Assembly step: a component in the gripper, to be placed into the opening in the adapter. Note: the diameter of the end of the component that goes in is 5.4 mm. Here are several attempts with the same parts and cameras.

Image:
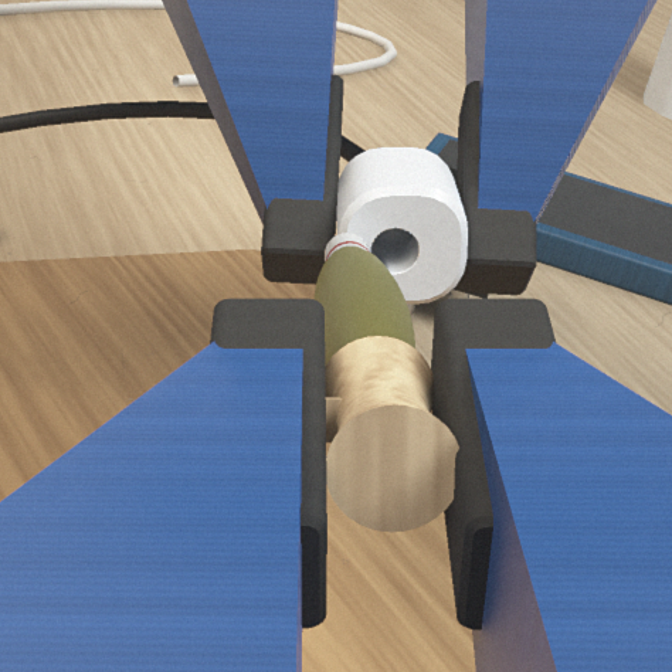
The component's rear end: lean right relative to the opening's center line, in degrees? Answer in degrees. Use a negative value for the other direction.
2
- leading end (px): (347, 254)
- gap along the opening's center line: 0.6 mm

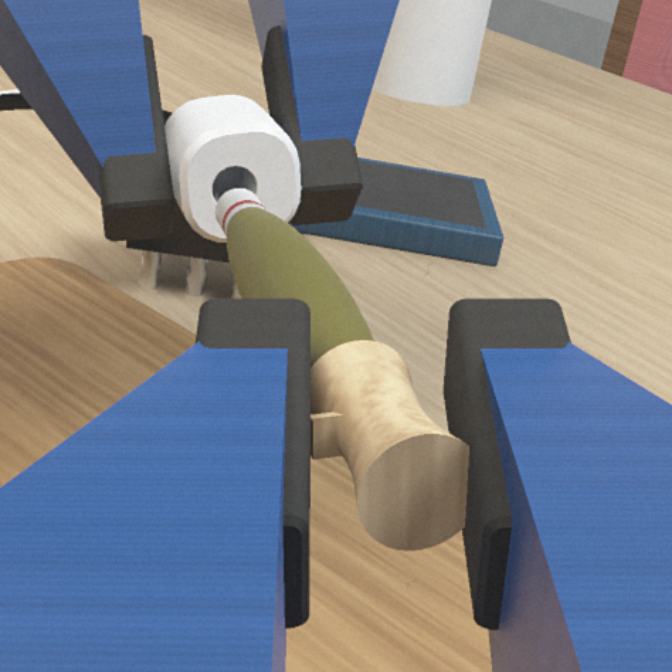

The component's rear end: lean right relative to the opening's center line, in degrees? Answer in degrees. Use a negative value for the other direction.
0
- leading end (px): (237, 209)
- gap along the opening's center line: 10.1 mm

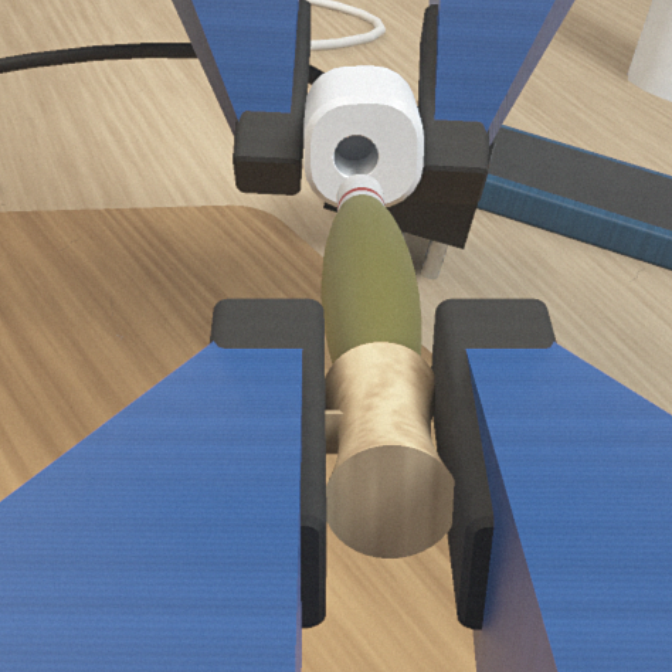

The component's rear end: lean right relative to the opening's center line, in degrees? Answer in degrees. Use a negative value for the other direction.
0
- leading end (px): (359, 195)
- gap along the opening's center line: 14.7 mm

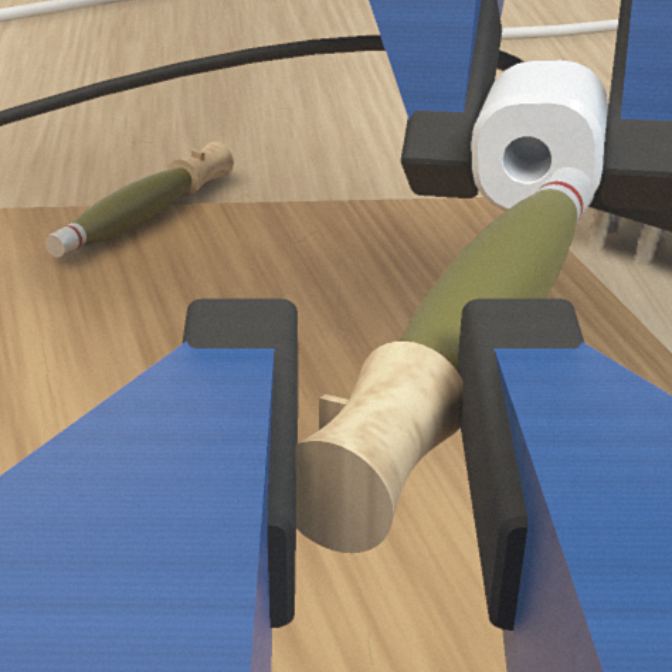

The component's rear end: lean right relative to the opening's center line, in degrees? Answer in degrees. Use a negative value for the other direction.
-11
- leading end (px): (570, 189)
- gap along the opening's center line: 8.3 mm

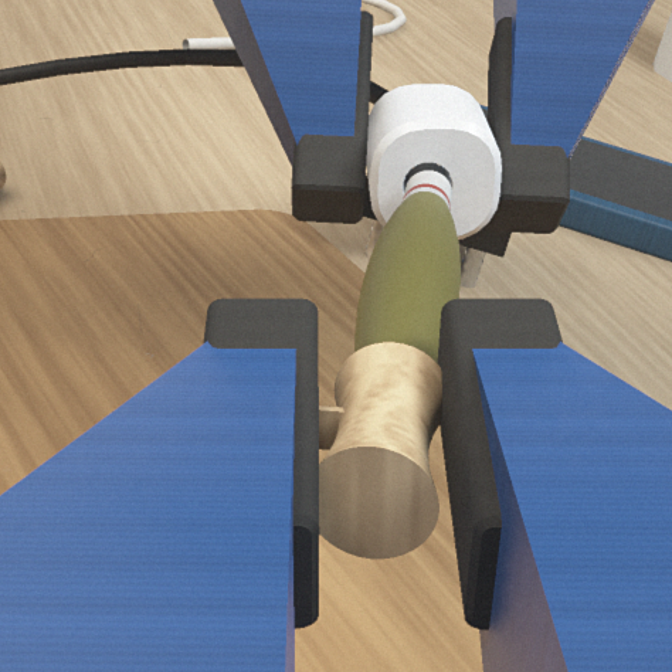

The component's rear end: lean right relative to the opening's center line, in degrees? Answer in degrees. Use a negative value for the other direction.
-8
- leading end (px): (428, 191)
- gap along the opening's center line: 1.8 mm

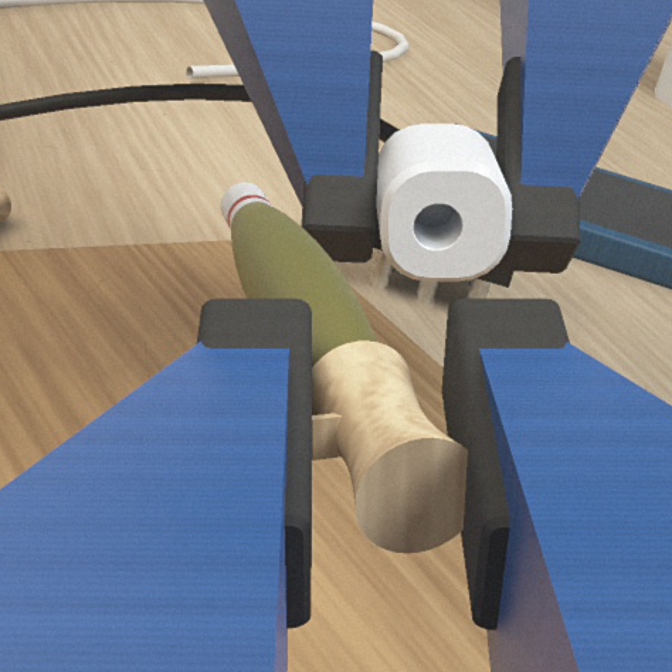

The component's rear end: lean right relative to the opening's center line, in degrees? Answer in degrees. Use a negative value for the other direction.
14
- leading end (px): (242, 203)
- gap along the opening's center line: 0.8 mm

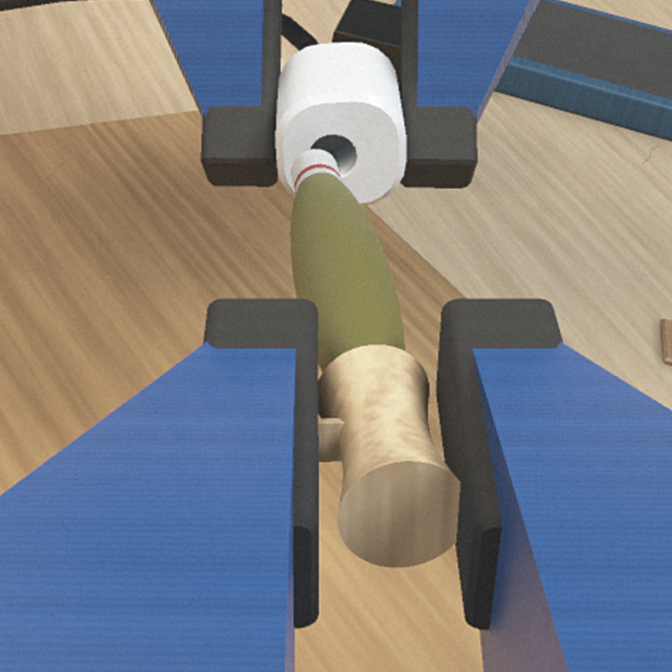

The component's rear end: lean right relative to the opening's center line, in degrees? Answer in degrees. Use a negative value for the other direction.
5
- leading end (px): (314, 170)
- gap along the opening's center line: 3.2 mm
